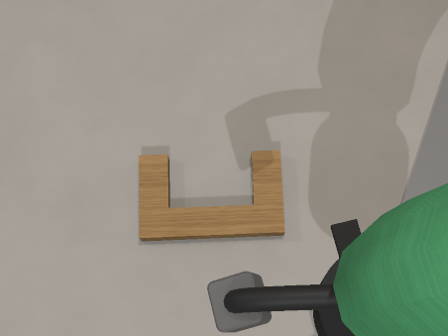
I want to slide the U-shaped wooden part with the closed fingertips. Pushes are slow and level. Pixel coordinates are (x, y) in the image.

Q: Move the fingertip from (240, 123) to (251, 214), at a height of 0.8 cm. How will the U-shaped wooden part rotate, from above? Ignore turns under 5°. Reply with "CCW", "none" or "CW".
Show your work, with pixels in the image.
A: In the image, it goes mostly down.
The center of mass is at (211, 204).
The push's line passes right of the center of mass.
Pushing down, right of the center of mass, turns it clockwise.
Answer: CW
